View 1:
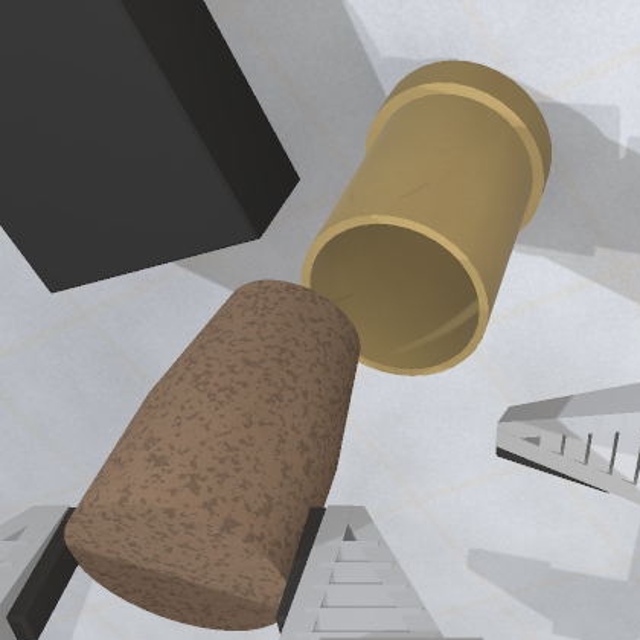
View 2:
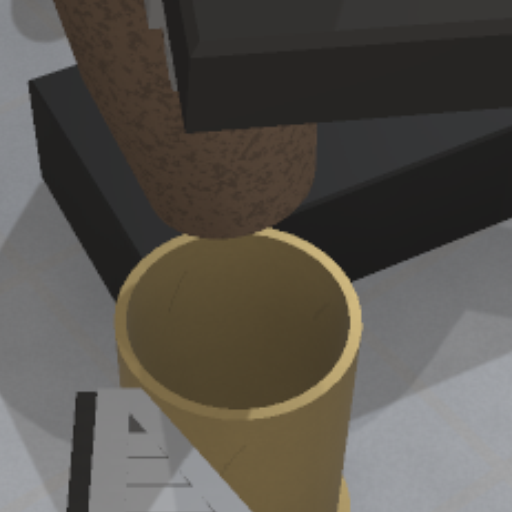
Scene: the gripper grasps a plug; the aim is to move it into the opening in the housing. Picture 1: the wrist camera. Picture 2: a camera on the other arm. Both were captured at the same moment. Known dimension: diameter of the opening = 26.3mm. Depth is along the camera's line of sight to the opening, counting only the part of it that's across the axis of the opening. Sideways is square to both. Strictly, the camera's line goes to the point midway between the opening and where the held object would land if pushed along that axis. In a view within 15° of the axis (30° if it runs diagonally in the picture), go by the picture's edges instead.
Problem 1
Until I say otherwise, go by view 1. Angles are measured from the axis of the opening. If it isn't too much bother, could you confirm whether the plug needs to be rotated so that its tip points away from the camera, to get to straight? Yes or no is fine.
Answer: Yes
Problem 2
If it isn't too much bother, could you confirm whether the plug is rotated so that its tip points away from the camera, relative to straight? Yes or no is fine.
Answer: No
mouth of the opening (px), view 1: [394, 300]
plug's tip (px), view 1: [293, 331]
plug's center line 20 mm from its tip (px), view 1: [244, 435]
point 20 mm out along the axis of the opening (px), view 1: [358, 378]
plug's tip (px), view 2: [230, 175]
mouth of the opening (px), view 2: [237, 316]
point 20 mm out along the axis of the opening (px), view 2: [239, 199]
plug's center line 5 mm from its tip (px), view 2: [223, 144]
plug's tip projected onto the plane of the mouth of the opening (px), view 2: [230, 239]
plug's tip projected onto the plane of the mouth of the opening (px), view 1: [316, 290]
